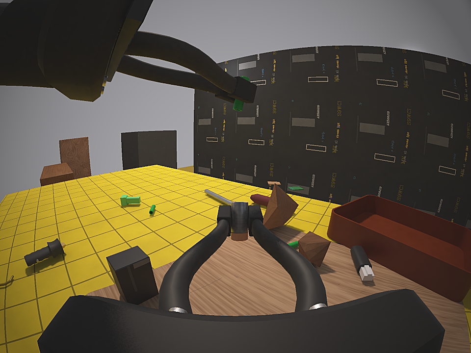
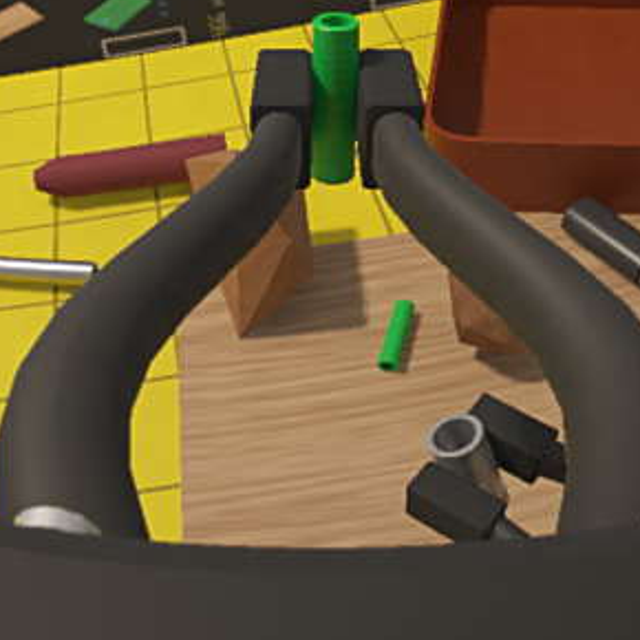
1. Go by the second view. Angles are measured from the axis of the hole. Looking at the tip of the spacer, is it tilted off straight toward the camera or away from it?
Away
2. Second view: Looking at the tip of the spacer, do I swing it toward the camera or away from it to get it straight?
Toward
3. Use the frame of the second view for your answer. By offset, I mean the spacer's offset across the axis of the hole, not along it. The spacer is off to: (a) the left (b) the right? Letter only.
a
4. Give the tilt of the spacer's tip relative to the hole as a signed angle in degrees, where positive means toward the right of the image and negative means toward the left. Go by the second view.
-20°
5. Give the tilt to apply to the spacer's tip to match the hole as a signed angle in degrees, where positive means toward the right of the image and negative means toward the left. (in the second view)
+20°
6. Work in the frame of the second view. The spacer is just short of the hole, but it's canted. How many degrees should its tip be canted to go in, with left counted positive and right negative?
-20°
